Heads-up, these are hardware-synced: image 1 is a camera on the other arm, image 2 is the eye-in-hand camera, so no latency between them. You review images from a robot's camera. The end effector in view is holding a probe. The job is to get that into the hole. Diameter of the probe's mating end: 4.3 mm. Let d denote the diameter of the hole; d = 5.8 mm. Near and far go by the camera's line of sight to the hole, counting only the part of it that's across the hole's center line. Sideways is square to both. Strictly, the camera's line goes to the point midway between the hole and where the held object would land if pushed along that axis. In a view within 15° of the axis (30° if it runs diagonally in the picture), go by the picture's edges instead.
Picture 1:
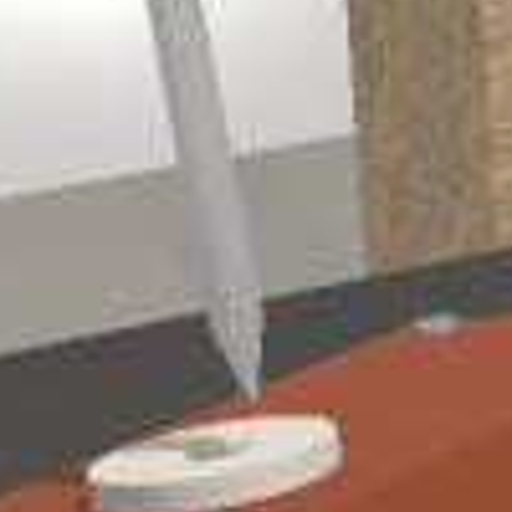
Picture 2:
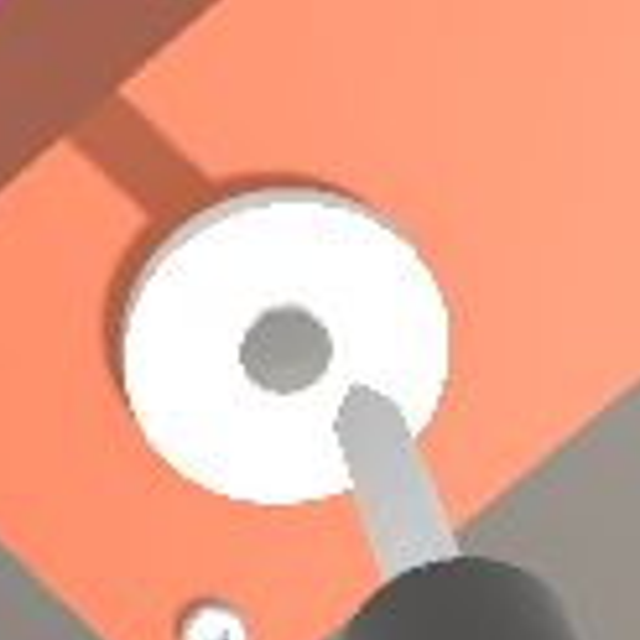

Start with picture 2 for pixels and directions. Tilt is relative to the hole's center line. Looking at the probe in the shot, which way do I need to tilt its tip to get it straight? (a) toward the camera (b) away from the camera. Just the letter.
a
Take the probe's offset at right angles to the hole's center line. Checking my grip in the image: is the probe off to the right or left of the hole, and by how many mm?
Right, 3.2 mm
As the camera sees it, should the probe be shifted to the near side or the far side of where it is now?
the near side
